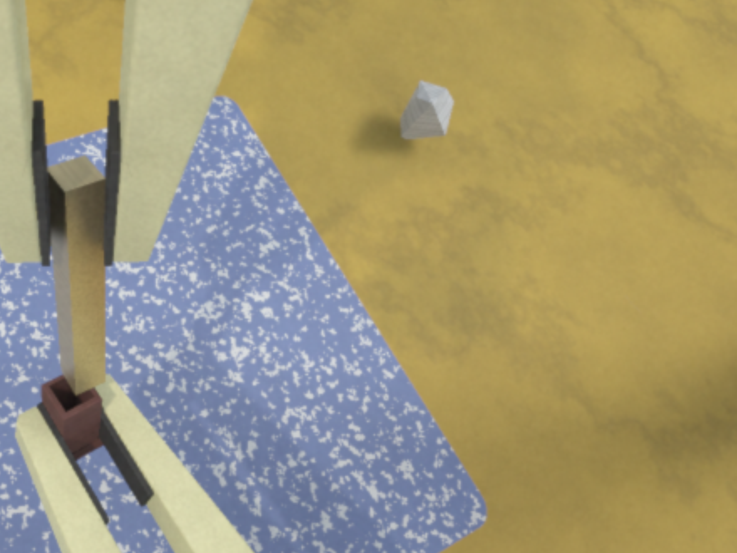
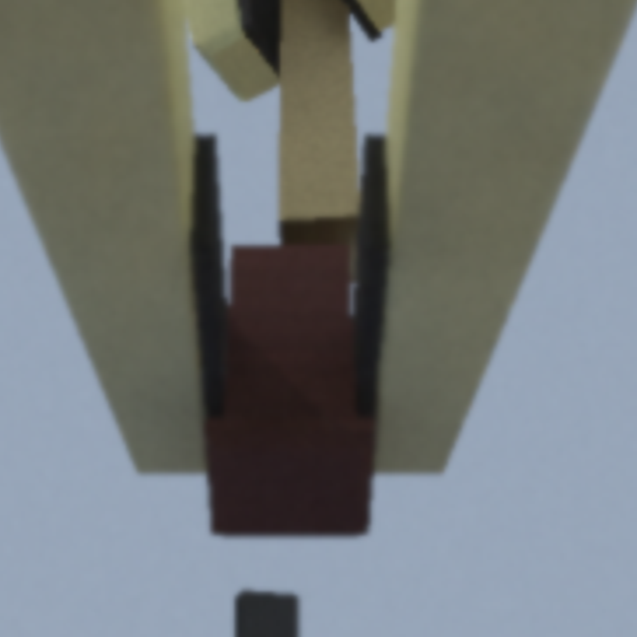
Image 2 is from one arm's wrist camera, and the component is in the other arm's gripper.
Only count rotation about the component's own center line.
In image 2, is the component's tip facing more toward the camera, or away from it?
toward
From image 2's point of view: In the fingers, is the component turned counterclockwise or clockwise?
clockwise
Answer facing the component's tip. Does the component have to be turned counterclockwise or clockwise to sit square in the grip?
counterclockwise
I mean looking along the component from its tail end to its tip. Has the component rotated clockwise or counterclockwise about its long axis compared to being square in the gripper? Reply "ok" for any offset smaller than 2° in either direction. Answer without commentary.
counterclockwise
